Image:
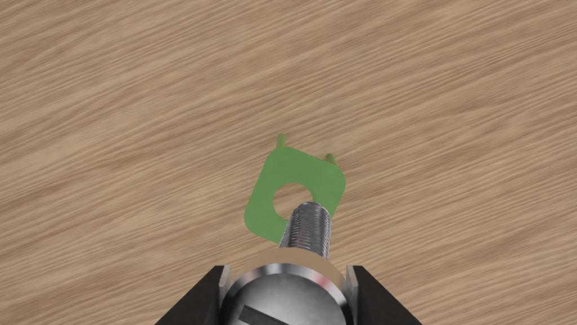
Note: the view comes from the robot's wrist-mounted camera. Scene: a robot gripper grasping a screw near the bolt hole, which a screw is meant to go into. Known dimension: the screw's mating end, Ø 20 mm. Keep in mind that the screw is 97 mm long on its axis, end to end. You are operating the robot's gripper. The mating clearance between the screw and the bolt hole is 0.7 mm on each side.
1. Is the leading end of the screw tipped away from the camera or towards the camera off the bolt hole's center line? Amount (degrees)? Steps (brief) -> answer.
Leading end at (310,221)
50 mm back along its center line: (300,263)
If it were straight, that would be at (316,265)
The difference has a component of 2.6 px towards the camera
At about 2.55 px/mm, that's 2.6 / 2.55 = 1.0 mm
Its rear end leans asin(1.0 / 50) = 1° that way, so its leading end points away from the camera
Final answer: Away, 1°
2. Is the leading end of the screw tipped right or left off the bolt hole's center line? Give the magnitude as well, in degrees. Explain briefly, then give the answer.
Leading end at (310,221)
50 mm back along its center line: (300,263)
If it were straight, that would be at (316,265)
The difference has a component of 15.9 px left
At about 2.72 px/mm, that's 15.9 / 2.72 = 5.8 mm
Its rear end leans asin(5.8 / 50) = 7° that way, so its leading end points right
Final answer: Right, 7°
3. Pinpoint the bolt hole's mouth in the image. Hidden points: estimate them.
(292,202)
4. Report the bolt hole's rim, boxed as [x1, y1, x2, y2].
[272, 183, 313, 221]
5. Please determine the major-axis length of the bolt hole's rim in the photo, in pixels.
40 px
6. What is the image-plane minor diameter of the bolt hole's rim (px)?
38 px
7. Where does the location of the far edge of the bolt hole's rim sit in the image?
(294,221)
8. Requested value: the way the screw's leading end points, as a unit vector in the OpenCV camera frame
[0.12, -0.19, 0.97]
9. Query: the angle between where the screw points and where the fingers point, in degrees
7°
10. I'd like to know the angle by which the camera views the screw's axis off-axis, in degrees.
18°
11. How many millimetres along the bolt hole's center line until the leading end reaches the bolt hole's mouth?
31.5 mm
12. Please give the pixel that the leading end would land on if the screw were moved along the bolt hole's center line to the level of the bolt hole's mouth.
(308,202)
